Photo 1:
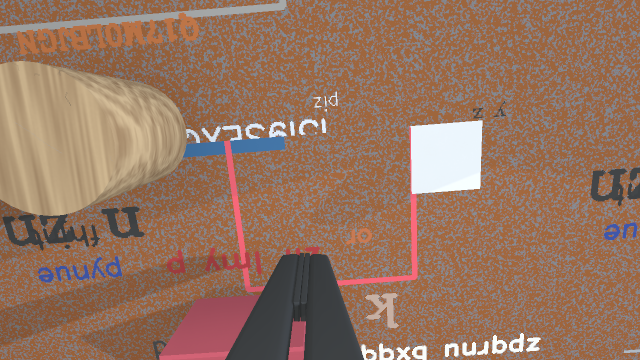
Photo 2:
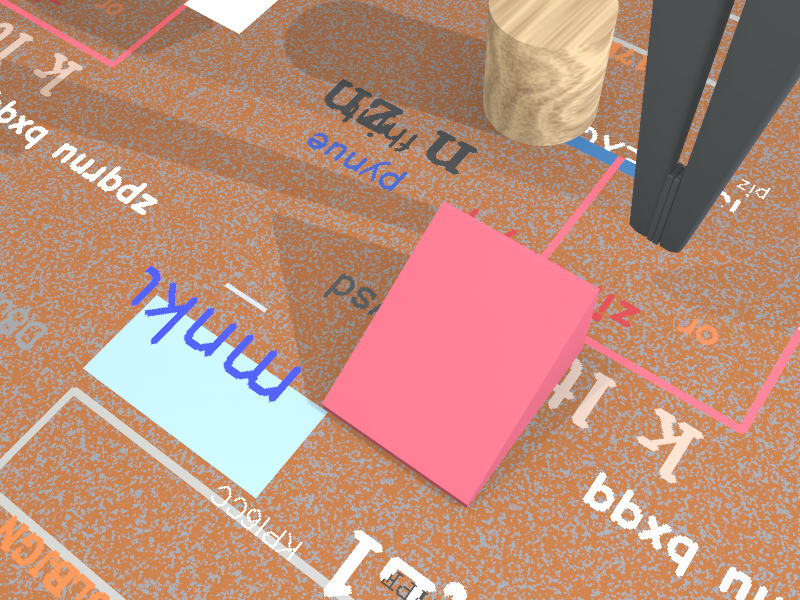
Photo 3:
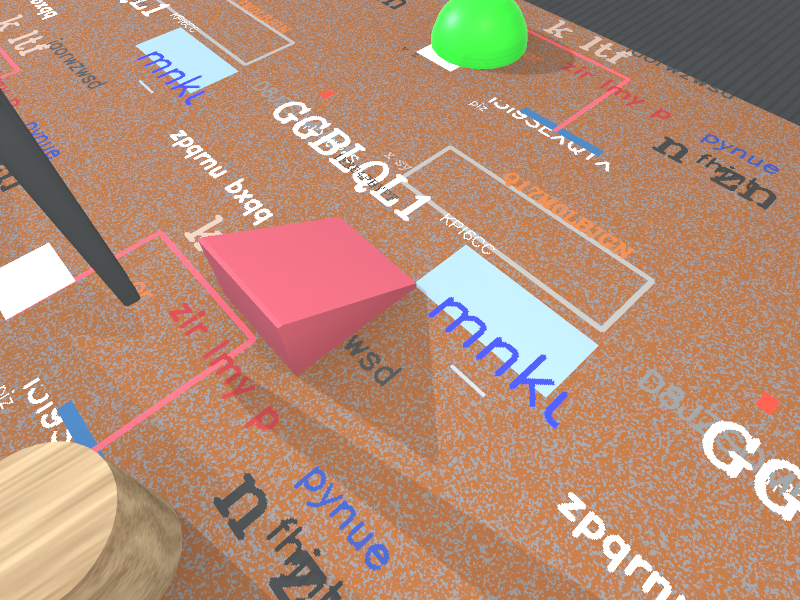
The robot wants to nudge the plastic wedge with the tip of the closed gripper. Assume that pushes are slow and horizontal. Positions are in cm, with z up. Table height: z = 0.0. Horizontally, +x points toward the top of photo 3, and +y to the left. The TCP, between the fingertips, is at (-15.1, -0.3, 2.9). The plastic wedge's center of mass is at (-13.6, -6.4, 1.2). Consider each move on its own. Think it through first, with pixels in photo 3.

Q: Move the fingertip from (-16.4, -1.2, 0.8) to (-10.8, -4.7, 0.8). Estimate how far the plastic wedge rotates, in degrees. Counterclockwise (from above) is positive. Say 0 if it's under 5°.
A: Center of mass: (298, 285)
Path: (162, 348) to (271, 241)
Looking along the push, its line passes 3.0 cm left of the center of mass.
Pushing on the left turns it clockwise.
Answer: -39

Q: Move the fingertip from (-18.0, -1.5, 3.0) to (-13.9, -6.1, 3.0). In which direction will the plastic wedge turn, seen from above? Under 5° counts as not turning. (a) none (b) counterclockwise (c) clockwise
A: Center of mass: (298, 285)
Path: (135, 356) to (282, 263)
The line of the push goes through the center of mass.
That leaves almost no lever to turn it.
Answer: a
